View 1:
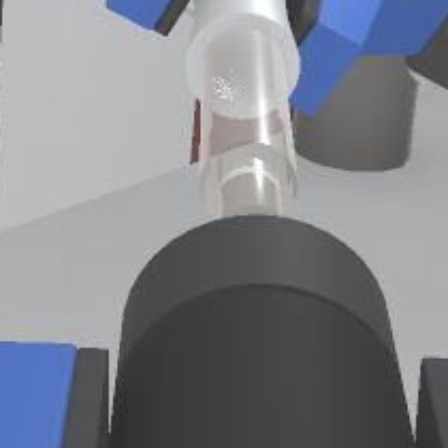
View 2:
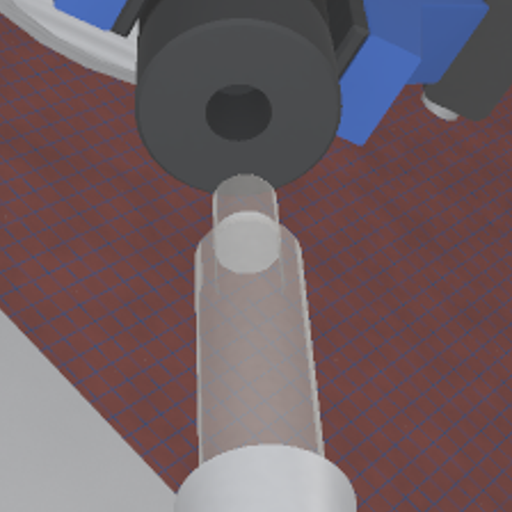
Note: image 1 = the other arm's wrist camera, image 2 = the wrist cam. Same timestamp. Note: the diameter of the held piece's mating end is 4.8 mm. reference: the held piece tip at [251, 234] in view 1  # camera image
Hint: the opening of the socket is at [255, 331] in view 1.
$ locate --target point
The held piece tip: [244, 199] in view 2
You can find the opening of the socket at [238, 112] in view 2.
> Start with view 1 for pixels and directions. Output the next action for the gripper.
It's lined up and straight, so guide it straight in.
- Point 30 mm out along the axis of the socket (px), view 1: [246, 130]
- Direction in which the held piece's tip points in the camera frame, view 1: [0.00, 0.30, -0.96]
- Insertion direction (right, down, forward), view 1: [0.00, 0.30, -0.95]
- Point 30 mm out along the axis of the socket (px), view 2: [253, 351]
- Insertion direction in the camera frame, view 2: [-0.04, -0.56, 0.83]
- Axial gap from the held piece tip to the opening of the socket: 12.5 mm
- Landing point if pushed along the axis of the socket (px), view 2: [239, 112]
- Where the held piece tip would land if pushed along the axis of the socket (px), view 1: [255, 330]
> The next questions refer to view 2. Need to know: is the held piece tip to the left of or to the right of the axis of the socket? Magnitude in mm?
0.0 mm
